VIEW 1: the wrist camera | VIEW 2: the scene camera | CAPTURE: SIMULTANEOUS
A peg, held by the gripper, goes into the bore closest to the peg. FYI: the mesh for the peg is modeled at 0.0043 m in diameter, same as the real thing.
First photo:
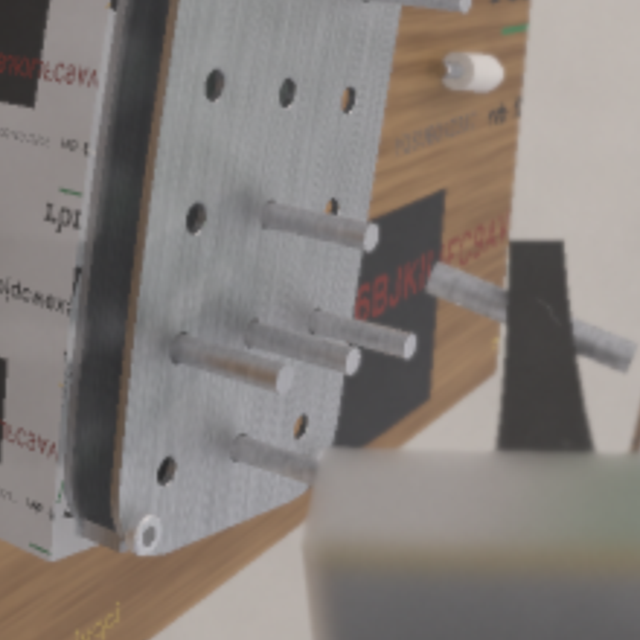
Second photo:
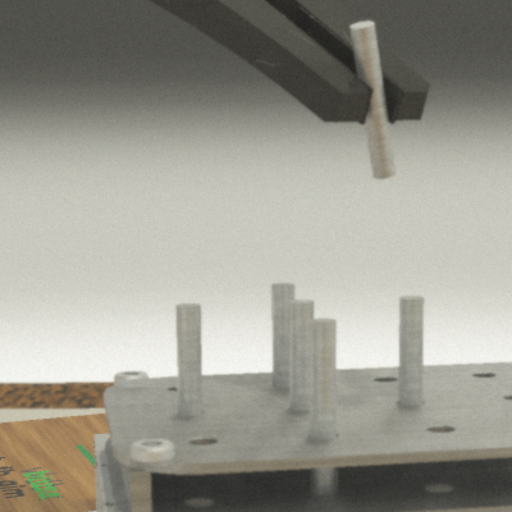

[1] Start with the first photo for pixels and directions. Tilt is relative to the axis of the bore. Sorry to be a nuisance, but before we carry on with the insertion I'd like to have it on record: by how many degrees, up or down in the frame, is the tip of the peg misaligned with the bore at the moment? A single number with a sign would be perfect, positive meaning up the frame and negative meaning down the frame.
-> +9.3°

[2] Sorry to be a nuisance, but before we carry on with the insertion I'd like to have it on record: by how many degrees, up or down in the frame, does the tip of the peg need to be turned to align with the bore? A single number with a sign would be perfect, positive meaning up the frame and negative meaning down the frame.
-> -9.3°

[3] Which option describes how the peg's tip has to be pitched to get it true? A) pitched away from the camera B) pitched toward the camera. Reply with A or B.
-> A

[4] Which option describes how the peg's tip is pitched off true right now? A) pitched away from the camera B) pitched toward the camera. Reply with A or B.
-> B
